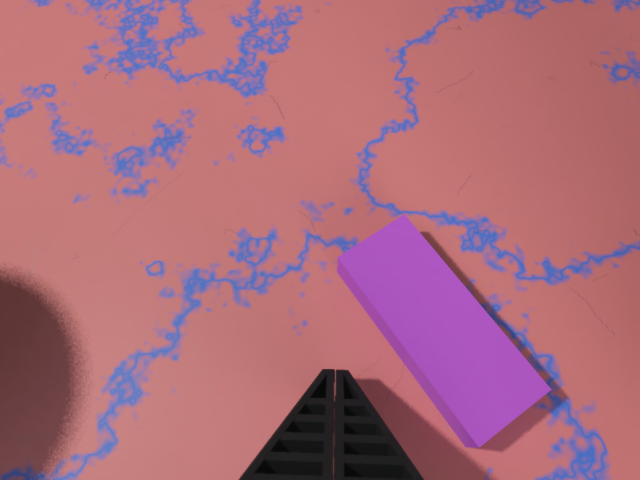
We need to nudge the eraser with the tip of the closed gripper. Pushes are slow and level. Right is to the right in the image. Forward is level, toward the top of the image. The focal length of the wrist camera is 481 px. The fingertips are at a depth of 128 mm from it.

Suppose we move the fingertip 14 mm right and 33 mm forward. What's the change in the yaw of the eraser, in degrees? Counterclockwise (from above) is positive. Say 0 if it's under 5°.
-17
